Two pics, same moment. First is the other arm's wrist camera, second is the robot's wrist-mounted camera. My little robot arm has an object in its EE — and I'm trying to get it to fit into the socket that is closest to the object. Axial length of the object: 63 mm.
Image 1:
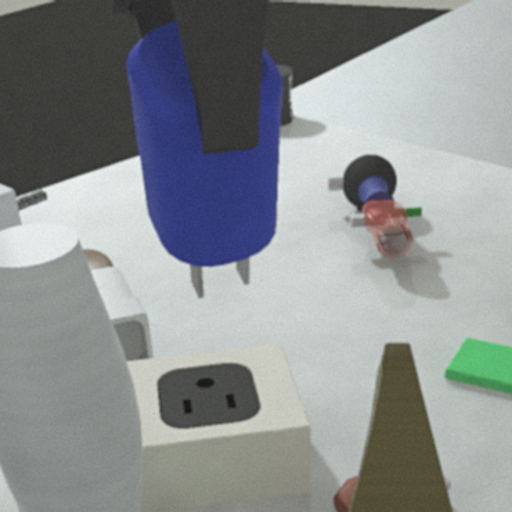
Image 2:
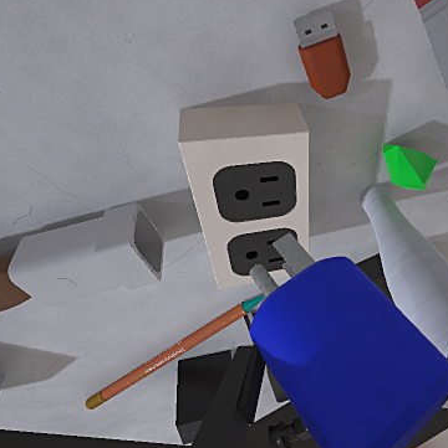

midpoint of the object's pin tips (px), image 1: [213, 270]
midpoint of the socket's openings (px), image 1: [207, 393]
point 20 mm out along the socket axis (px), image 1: [202, 335]
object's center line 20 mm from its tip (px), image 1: [210, 215]
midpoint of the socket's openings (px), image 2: [257, 193]
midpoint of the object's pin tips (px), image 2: [271, 258]
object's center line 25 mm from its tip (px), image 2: [315, 314]
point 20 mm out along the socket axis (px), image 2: [264, 226]
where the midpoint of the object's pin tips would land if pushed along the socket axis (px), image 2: [257, 183]
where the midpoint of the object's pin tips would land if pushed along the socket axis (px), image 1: [223, 392]
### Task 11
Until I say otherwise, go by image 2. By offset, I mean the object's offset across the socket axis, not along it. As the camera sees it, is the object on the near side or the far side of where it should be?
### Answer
the near side
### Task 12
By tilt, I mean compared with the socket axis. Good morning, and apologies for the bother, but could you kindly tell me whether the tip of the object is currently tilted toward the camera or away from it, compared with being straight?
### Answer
Toward
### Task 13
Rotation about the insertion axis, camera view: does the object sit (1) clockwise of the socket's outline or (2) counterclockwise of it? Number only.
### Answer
2
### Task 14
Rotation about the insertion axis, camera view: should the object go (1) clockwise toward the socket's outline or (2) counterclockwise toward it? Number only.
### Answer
1
